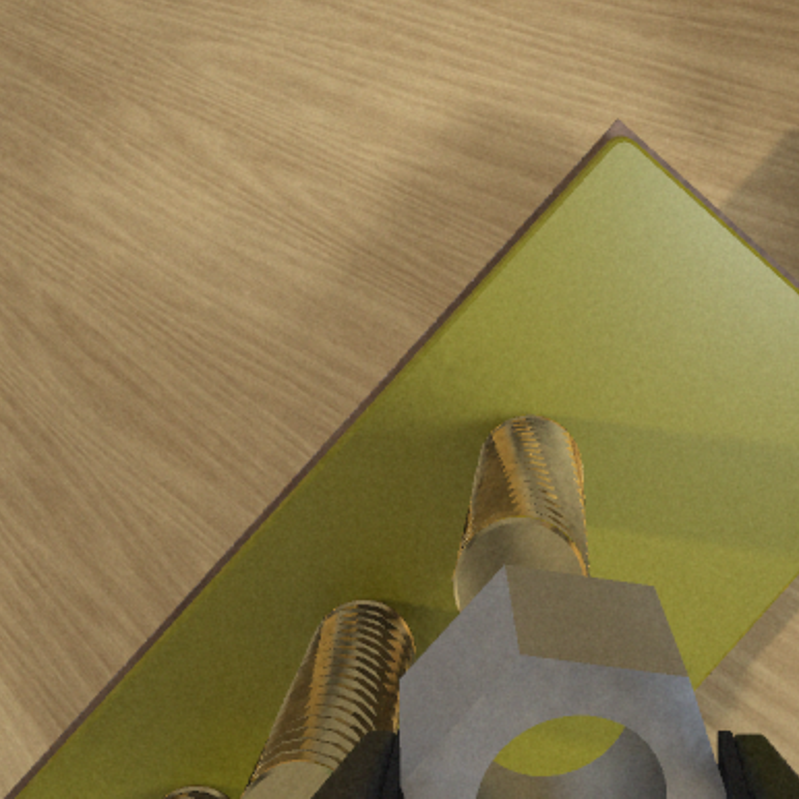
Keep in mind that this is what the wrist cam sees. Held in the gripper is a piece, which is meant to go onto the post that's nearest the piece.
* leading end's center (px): (550, 697)
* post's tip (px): (520, 586)
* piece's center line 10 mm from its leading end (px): (562, 757)
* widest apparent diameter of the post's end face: 130 px
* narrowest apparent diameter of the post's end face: 126 px
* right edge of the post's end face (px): (584, 590)
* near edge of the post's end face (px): (524, 522)
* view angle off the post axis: 23°
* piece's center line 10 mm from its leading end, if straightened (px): (549, 743)
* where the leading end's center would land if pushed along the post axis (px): (552, 607)

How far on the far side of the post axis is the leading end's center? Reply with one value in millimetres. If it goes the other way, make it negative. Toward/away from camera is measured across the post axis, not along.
2.5

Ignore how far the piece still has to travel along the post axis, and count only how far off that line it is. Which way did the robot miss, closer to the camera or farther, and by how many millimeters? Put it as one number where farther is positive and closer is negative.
+2.5 mm

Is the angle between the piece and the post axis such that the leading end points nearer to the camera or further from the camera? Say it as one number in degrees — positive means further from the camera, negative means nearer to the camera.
-9

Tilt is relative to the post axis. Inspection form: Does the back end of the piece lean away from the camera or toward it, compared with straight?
The back end leans 9° away from the camera.

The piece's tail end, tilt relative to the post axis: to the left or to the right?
right
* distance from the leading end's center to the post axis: 5.2 mm
